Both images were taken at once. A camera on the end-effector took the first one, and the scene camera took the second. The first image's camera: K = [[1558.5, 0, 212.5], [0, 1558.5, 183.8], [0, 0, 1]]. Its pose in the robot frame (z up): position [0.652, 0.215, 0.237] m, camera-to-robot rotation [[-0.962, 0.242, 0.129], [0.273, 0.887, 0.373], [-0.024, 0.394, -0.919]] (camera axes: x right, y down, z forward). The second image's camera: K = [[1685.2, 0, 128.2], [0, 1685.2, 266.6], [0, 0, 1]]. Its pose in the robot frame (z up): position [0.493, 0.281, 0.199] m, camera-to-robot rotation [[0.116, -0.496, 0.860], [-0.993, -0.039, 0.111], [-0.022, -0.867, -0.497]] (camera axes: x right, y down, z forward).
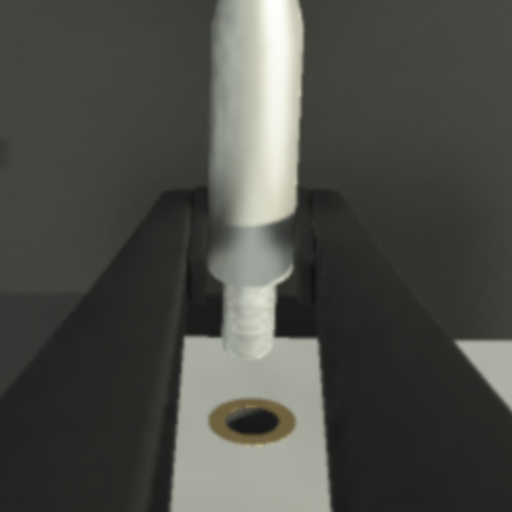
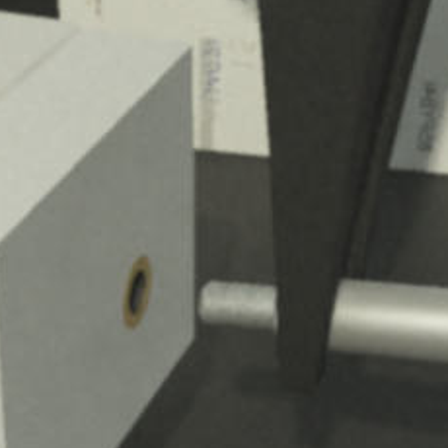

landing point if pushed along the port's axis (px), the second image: (139, 290)
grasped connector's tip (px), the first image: (247, 350)
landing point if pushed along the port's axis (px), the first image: (246, 421)

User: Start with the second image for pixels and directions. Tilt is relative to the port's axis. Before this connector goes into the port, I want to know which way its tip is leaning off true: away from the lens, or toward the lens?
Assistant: Away from the lens
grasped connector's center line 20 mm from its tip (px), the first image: (252, 189)
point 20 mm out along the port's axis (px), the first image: (254, 258)
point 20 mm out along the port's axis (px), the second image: (286, 321)
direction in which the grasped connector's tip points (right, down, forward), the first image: [-0.01, 0.87, 0.50]
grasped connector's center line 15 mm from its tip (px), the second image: (317, 313)
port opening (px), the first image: (252, 421)
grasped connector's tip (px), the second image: (204, 302)
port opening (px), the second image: (137, 292)
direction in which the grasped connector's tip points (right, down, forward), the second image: [-0.91, -0.08, 0.41]

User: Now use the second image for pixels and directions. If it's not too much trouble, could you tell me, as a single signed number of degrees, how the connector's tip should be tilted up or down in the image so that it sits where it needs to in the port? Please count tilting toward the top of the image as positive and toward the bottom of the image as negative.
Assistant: +5.0°

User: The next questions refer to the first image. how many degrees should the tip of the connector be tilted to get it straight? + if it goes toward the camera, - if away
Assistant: +6.5°
